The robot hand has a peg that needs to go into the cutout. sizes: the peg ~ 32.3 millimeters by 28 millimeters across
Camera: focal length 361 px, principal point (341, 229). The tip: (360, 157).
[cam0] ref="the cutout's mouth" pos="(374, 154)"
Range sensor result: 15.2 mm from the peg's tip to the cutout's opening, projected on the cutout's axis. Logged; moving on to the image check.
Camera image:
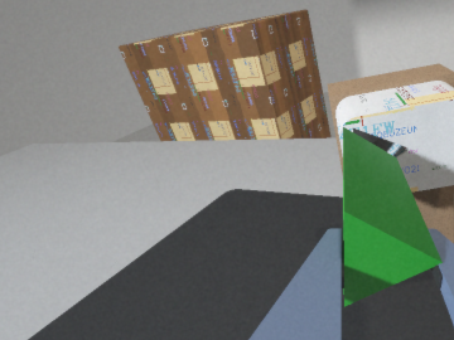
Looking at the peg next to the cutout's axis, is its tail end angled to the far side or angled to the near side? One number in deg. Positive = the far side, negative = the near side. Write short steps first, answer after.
Tip at (360, 157)
50 mm back along its center line: (366, 195)
If it were straight, that would be at (373, 203)
The difference has a component of 9.7 px to the near side
At about 2.16 px/mm, that's 9.7 / 2.16 = 4.5 mm
Its tail end leans asin(4.5 / 50) = 5° that way, so its tip points to the far side
Final answer: -5
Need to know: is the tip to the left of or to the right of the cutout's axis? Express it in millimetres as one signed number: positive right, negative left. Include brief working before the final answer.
Tip at (360, 157), cutout at (374, 154)
Gap along the axis ≈ 15.2 mm
Pushed straight in, it lands at (358, 147)
Its miss has a component of 13.6 px left
Scale that way ≈ 1.79 px/mm
Offset = 13.6 / 1.79 = 7.6 mm
Final answer: -7.6
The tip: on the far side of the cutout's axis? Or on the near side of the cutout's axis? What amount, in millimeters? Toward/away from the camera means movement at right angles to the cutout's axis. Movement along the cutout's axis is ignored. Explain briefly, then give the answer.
Tip at (360, 157), cutout at (374, 154)
Gap along the axis ≈ 15.2 mm
Pushed straight in, it lands at (358, 147)
Its miss has a component of 12.3 px to the near side
Scale that way ≈ 1.67 px/mm
Offset = 12.3 / 1.67 = 7.4 mm
Final answer: 7.4 mm to the near side
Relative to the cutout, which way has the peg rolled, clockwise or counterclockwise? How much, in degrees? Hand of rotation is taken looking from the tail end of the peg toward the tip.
9° clockwise
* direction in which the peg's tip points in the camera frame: [0.00, -0.48, 0.88]
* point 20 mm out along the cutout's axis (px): (379, 168)
